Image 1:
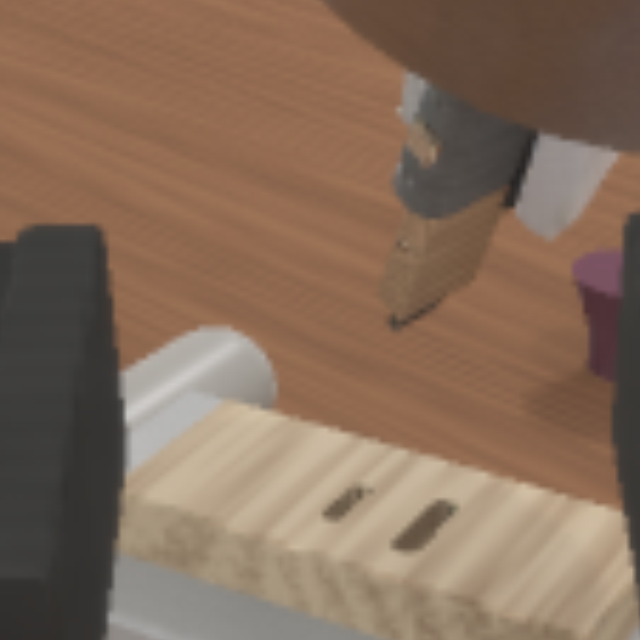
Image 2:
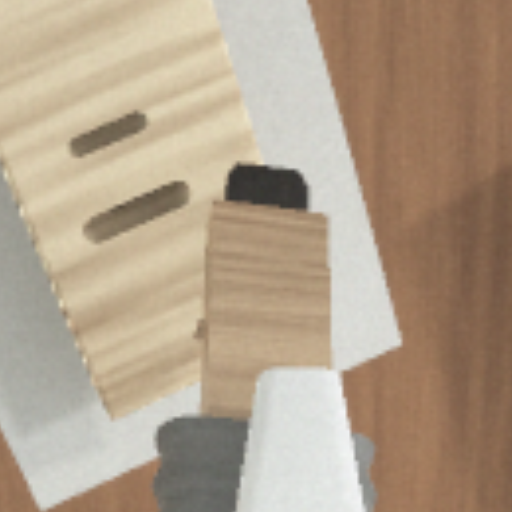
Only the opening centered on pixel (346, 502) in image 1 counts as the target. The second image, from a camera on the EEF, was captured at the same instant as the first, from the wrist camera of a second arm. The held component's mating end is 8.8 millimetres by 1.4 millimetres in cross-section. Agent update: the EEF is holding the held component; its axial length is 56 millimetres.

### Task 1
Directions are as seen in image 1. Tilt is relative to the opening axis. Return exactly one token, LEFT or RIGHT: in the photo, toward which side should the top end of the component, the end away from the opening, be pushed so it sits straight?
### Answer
LEFT
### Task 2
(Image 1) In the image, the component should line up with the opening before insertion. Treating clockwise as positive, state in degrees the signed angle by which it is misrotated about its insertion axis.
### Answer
+23°
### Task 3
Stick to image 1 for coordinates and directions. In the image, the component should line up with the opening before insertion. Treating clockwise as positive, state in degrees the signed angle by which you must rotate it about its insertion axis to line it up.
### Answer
-23°
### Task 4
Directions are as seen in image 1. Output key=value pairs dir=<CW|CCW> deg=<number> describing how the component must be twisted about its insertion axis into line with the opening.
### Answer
dir=CCW deg=23
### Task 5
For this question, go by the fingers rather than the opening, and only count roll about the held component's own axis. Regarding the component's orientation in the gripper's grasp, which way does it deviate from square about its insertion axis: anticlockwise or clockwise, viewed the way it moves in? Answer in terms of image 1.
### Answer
Clockwise
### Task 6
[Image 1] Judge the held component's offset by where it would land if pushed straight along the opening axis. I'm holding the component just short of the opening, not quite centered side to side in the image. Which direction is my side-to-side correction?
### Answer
Leftward.
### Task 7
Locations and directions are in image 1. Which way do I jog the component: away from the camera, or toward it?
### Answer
toward
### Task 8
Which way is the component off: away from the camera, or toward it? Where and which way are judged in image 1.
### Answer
away
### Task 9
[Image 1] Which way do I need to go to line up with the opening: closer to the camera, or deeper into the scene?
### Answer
Closer to the camera.
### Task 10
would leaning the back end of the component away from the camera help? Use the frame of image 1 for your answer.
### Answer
yes
